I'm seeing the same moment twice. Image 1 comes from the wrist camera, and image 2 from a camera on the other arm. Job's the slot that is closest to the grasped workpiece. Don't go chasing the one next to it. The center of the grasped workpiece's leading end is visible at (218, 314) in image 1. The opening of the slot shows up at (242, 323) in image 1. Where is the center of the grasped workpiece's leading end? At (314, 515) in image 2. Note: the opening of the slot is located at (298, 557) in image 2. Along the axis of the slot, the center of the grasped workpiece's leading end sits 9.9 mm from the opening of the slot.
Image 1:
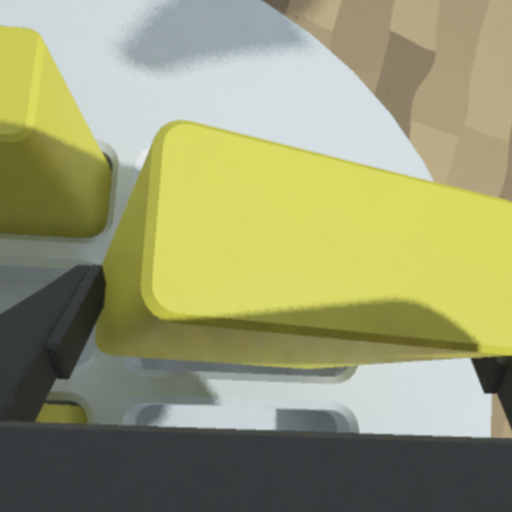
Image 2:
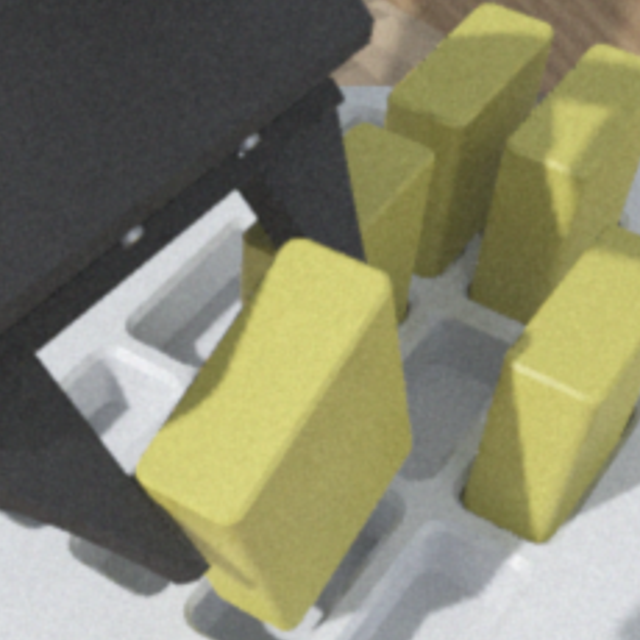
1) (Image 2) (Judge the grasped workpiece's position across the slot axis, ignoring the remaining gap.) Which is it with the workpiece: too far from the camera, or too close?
Too far from the camera, 5.0 mm.
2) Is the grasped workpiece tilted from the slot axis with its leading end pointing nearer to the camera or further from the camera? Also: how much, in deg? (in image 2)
16° further
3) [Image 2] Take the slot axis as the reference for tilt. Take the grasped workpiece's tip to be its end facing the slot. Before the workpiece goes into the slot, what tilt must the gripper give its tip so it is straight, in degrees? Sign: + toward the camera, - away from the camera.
+16°
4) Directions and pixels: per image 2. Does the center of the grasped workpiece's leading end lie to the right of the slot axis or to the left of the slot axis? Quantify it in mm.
2.6 mm right
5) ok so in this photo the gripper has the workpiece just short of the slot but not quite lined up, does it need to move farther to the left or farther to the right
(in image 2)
farther to the left
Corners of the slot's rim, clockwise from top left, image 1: (133, 270), (352, 281), (351, 377), (125, 367)
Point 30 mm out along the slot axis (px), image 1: (243, 297)
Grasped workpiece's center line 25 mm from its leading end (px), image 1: (257, 298)
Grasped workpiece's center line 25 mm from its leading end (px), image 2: (297, 469)
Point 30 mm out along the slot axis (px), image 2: (306, 474)
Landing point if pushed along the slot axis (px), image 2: (311, 541)
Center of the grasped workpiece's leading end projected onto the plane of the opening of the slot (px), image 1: (220, 322)
